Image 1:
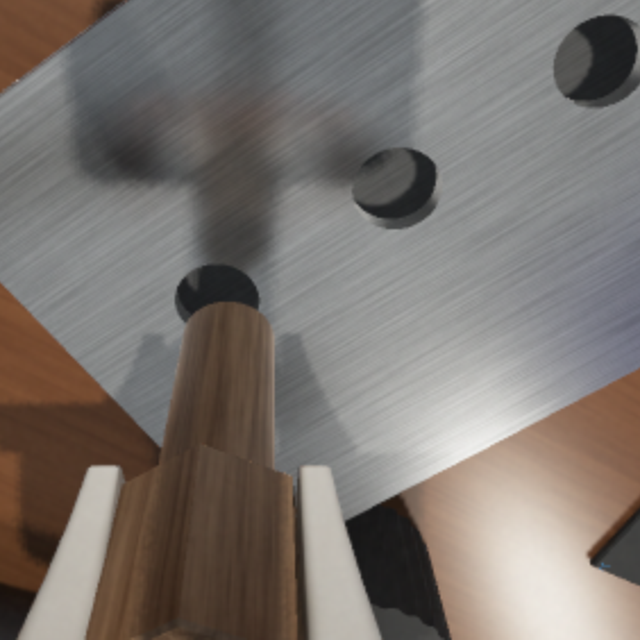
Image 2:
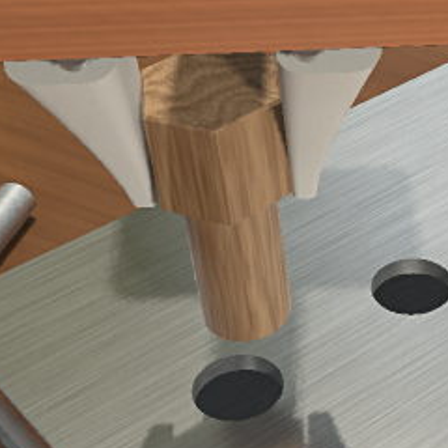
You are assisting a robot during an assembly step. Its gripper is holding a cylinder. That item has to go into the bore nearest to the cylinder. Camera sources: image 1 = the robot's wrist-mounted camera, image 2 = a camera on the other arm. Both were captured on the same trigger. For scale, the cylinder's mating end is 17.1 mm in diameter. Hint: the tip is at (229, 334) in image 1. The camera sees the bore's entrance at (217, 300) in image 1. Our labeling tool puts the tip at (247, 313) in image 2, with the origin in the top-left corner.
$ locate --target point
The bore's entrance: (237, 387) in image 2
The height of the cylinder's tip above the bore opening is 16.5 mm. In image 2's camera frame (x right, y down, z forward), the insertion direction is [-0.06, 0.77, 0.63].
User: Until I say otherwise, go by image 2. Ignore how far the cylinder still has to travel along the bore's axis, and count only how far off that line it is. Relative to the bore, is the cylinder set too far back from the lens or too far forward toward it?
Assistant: Too far back from the lens, 4 mm.
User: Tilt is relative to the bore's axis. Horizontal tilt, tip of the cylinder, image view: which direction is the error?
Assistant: Right
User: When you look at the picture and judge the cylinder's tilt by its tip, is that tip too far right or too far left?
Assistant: The tip is too far right.
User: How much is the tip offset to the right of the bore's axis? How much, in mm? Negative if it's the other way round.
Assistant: 4
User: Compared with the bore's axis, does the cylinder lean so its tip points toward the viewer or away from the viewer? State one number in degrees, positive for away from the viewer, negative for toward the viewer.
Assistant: 3
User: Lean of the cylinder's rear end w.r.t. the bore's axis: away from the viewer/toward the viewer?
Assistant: Toward
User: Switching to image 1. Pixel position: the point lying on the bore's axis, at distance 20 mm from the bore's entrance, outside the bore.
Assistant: (210, 365)
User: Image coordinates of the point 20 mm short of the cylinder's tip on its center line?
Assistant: (221, 420)
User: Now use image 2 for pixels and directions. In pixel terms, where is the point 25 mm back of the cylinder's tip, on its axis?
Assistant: (232, 221)
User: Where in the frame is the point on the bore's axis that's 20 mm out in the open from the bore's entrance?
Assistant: (228, 315)
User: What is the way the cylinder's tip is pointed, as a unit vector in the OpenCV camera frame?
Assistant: [-0.04, 0.74, 0.67]
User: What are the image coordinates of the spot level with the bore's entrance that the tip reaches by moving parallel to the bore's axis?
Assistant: (254, 371)
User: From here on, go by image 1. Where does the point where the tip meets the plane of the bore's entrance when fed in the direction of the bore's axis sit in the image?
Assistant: (232, 284)
